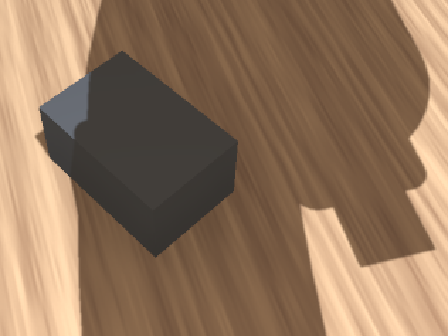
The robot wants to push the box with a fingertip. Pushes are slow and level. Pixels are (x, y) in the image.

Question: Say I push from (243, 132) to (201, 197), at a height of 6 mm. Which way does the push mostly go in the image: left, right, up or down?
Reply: down

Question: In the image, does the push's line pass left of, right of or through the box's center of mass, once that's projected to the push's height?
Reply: Right of it

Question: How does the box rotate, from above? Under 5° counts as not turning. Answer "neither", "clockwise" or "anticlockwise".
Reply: clockwise
